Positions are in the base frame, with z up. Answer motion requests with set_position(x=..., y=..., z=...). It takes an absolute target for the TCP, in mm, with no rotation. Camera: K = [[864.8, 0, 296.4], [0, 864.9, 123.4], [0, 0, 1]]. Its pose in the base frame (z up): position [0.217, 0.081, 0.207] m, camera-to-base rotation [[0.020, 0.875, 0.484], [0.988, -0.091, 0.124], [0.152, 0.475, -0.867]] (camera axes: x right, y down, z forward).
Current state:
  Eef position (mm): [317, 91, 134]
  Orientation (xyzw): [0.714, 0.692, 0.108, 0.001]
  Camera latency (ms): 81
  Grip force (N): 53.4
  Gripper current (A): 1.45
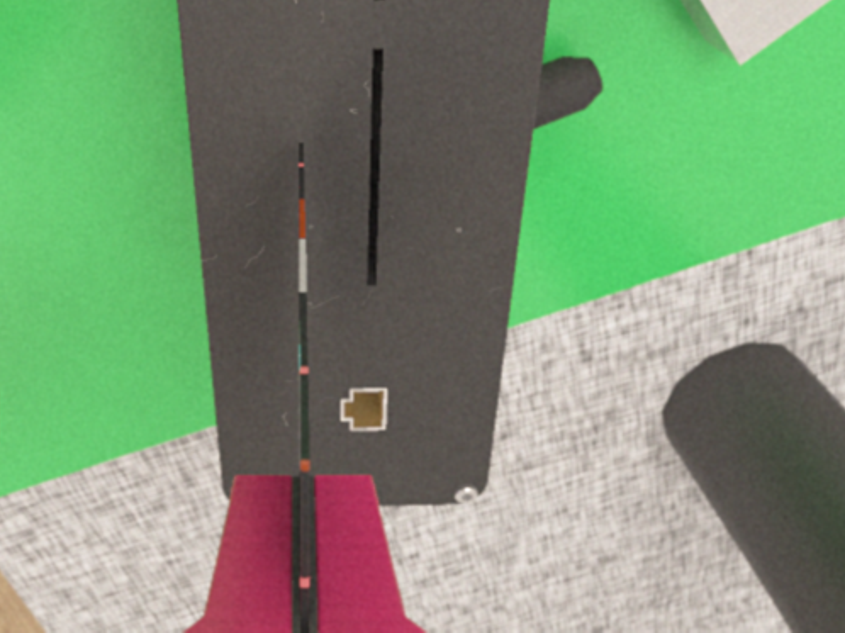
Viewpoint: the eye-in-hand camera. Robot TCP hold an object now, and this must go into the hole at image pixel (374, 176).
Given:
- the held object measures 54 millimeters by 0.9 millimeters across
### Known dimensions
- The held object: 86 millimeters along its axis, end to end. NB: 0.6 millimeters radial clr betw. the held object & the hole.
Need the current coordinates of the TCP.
[317, 91, 134]

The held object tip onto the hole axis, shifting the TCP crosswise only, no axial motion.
set_position(x=300, y=106, z=136)
